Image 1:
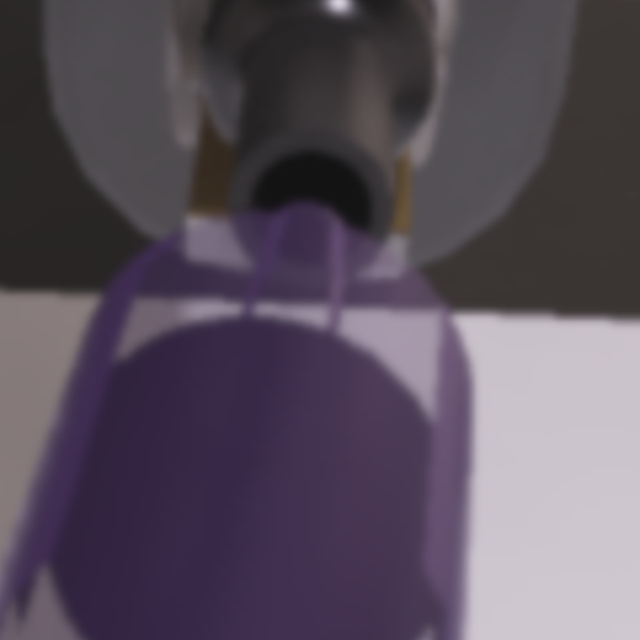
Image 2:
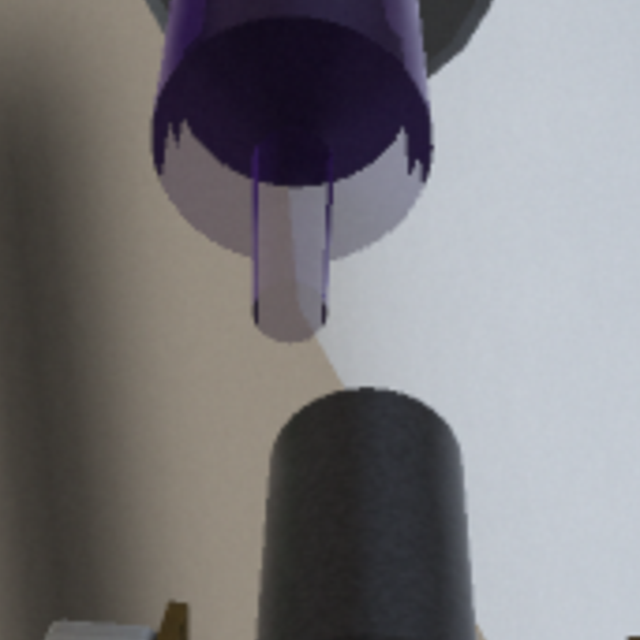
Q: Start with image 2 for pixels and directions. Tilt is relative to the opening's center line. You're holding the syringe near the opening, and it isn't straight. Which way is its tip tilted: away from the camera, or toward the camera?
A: away

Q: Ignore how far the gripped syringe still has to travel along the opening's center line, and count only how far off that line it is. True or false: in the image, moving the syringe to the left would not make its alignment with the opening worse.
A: False

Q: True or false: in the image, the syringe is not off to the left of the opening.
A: False

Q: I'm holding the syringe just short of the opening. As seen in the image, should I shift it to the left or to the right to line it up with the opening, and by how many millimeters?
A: To the right, 5.0 mm
